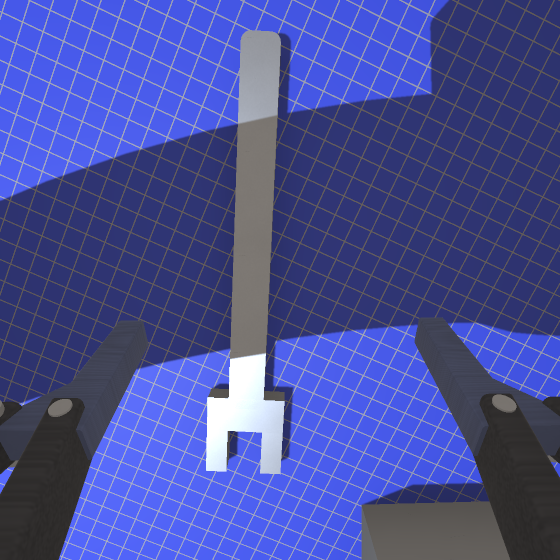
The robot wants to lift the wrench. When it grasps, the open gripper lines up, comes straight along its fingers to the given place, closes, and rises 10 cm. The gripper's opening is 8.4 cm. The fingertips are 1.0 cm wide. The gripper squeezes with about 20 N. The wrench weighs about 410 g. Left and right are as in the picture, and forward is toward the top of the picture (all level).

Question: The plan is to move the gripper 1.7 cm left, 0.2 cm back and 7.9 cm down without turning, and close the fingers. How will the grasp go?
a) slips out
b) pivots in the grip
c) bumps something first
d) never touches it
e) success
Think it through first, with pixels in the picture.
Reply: Open fingertips: (167, 293) and (328, 291)
Their height above the table: 0.6 cm
Way in: clear.
The fingers overlap it by 0.7 cm from their tips.
Width at the pads: 1.8 cm
Once gripped, the pads press on it head-on.
Weight: about 410 g
Center of mass: (251, 289)
The pads can hold that.
Answer: e

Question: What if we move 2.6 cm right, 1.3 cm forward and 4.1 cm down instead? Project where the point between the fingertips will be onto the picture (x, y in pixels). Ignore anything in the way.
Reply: (343, 272)

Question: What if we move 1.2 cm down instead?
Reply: (281, 321)

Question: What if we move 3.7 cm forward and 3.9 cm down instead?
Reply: (280, 215)

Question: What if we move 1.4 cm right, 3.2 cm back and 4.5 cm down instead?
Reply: (312, 373)
